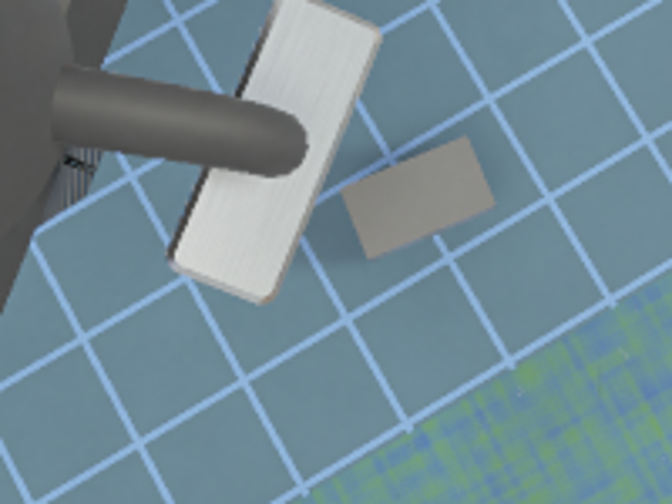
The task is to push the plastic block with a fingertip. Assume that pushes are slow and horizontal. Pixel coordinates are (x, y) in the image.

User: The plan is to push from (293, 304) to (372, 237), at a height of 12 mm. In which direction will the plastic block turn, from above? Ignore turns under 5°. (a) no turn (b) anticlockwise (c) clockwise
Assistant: a
